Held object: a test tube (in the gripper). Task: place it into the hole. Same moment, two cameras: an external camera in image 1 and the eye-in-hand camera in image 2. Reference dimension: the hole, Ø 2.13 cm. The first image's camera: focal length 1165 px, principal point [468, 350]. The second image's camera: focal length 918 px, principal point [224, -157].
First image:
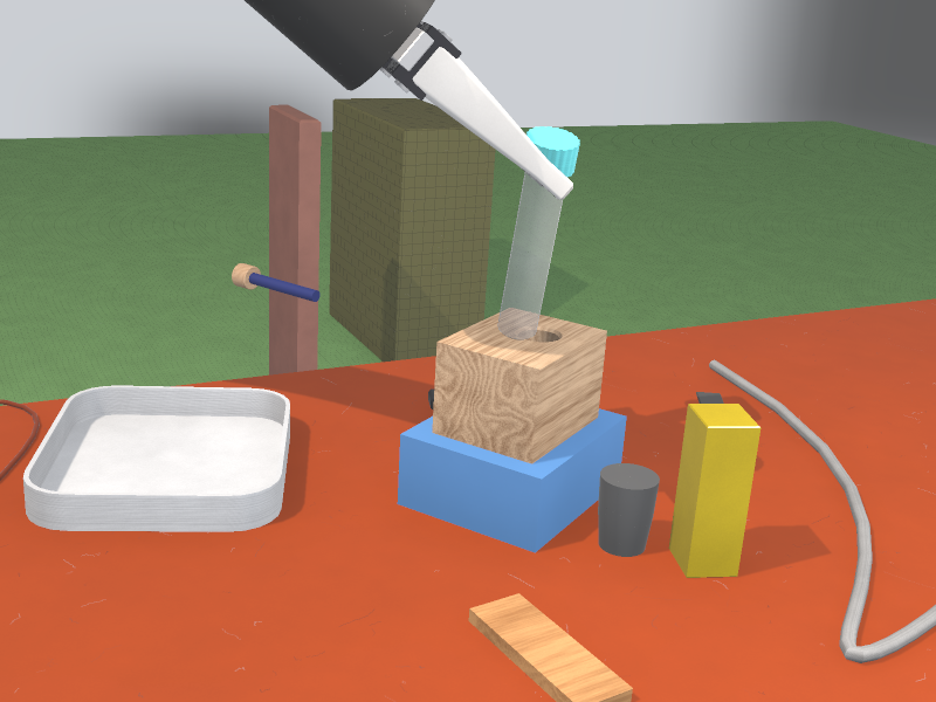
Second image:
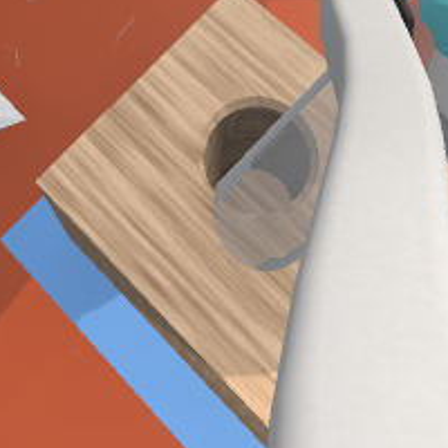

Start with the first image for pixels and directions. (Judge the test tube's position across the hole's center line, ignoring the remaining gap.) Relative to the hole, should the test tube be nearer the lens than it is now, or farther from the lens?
Farther
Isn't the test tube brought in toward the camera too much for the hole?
Yes
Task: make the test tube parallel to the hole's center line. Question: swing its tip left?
No
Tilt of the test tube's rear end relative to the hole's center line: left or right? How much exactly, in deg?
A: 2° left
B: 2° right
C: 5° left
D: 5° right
D
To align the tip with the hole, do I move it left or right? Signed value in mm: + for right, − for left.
11
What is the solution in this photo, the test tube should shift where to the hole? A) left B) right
B
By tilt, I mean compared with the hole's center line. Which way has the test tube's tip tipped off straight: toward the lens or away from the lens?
Away from the lens, by 15°.
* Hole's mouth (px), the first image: [538, 333]
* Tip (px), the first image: [516, 329]
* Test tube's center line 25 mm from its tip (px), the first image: [524, 288]
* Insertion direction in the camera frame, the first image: [-0.06, 0.94, 0.34]
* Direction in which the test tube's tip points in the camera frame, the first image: [-0.13, 0.81, 0.57]
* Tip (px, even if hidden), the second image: [261, 215]
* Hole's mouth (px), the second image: [257, 156]
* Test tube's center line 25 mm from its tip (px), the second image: [307, 177]
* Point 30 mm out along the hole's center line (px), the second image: [264, 105]
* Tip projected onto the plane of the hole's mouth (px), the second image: [261, 218]
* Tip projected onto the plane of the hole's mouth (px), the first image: [516, 334]
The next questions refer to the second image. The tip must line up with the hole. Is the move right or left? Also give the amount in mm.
0 mm
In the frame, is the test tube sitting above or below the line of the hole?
Below
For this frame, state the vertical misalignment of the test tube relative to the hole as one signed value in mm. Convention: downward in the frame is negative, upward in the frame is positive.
-12 mm
